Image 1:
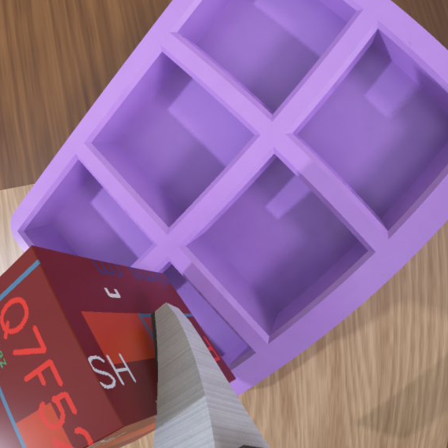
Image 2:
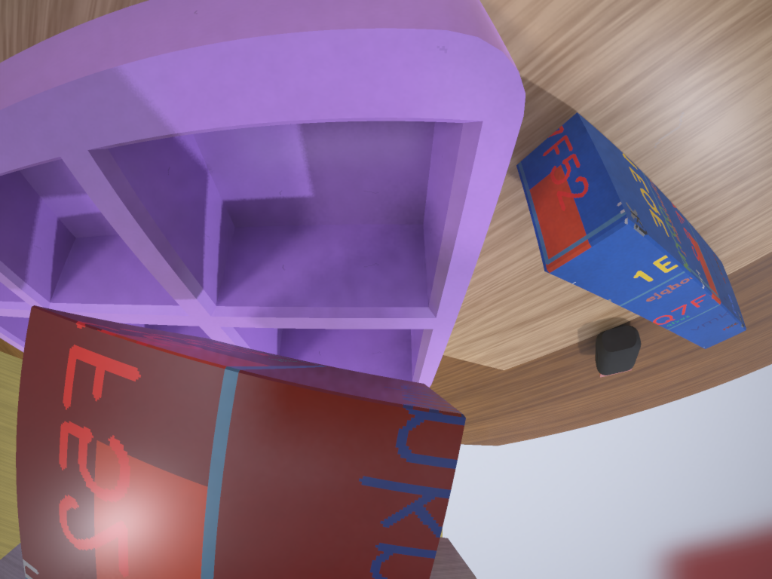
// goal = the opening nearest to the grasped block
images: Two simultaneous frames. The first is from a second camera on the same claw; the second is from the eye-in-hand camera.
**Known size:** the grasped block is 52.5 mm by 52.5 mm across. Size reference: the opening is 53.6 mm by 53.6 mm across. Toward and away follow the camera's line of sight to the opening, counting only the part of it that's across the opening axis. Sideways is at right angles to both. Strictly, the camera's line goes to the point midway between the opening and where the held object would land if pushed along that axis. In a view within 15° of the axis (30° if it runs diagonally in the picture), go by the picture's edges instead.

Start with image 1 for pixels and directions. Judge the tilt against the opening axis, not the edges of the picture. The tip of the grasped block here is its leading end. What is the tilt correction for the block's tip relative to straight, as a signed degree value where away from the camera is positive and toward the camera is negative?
-13.3°
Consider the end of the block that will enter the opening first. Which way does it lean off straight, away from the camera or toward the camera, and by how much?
Away from the camera, 13.3°
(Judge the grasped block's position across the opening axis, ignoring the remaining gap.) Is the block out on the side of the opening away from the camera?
No
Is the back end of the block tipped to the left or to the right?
left
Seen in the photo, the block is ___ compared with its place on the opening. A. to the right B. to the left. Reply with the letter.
A
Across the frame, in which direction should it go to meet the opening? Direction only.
left
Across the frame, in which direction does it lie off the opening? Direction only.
right
